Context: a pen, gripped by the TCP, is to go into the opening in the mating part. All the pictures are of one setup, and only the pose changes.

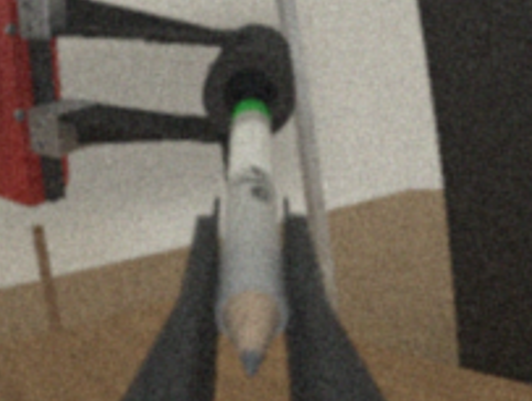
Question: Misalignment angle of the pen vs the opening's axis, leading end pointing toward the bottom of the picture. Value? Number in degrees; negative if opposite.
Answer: -2
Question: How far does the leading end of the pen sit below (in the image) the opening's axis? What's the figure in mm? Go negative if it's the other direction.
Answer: 3.9
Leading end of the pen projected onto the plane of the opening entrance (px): (252, 109)
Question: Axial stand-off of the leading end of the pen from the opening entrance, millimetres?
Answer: Can't tell exactly when looking along the axis: roughly 0 to 14 mm. A side view would help.

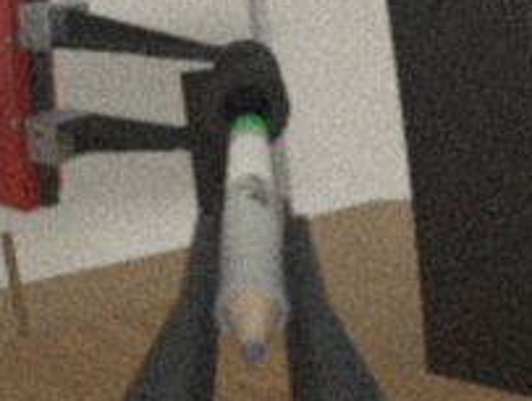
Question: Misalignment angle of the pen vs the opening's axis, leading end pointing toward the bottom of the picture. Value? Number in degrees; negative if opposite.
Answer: 0
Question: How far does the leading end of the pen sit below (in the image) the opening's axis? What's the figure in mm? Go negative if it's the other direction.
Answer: 1.9
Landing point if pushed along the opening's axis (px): (248, 116)
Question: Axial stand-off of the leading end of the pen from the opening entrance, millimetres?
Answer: Can't tell exactly when looking along the axis: roughly 4 to 25 mm. A side view would help.

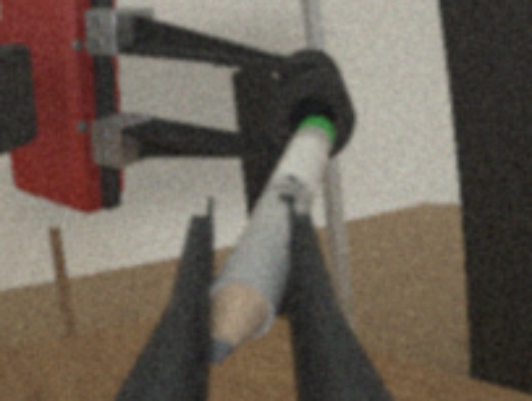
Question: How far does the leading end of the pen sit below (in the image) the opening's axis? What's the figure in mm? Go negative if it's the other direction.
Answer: -2.1
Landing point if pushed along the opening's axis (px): (314, 114)
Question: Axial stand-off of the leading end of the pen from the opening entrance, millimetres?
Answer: Can't tell exactly when looking along the axis: roughly 8 to 30 mm. A side view would help.

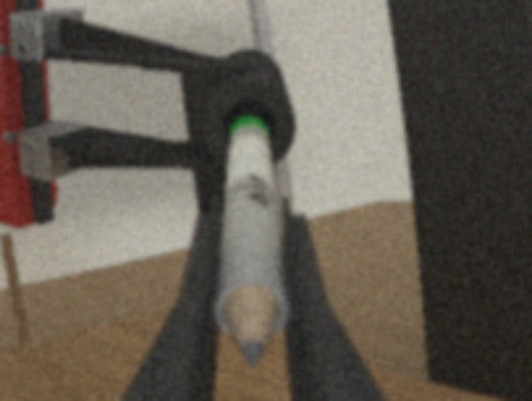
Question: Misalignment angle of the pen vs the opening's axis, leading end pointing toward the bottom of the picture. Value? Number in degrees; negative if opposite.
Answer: 0
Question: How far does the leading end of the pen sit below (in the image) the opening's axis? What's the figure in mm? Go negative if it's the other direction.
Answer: 0.0
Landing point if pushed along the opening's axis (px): (249, 127)
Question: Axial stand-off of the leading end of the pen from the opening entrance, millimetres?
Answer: Can't tell exactly when looking along the axis: roughly 0 to 12 mm. A side view would help.

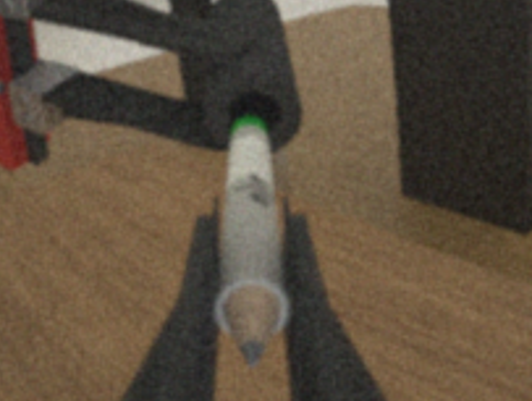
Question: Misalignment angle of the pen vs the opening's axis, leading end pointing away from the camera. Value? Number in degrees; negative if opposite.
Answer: 17
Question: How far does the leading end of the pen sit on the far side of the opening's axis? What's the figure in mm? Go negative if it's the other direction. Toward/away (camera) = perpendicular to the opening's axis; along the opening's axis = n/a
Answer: 2.3
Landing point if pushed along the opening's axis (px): (248, 124)
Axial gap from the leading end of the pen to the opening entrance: 4.7 mm

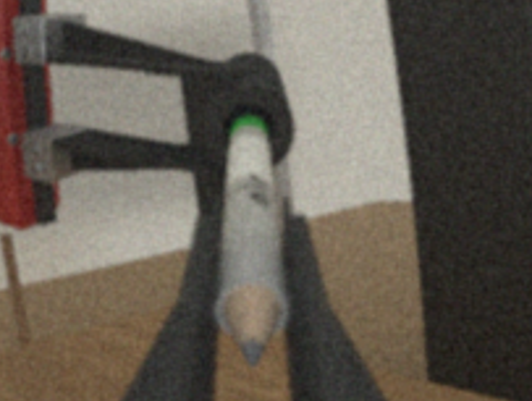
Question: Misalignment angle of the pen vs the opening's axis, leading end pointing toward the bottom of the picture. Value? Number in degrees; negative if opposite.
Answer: 0
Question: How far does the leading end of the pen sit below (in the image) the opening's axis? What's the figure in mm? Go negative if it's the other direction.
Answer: -2.0
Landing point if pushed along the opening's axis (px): (248, 124)
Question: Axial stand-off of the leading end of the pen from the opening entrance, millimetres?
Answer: Can't tell exactly when looking along the axis: roughly 0 to 16 mm. A side view would help.

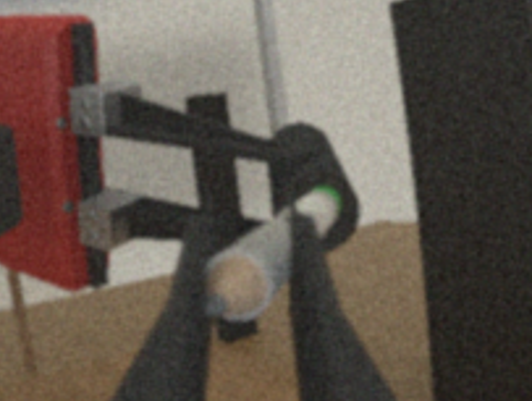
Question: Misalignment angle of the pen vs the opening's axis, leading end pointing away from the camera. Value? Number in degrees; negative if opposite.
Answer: 16
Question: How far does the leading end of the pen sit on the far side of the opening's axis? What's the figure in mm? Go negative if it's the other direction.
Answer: -8.2
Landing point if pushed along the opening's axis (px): (318, 186)
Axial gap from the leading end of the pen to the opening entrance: 16.5 mm

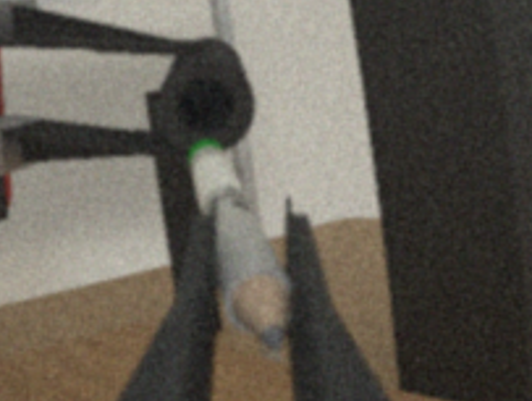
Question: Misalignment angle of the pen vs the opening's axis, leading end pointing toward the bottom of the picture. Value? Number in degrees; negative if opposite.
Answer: 3
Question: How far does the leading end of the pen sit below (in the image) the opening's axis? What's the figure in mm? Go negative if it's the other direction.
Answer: 13.8
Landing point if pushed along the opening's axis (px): (206, 156)
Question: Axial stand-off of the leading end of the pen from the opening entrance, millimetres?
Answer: Can't tell exactly when looking along the axis: roughly 0 to 5 mm. A side view would help.
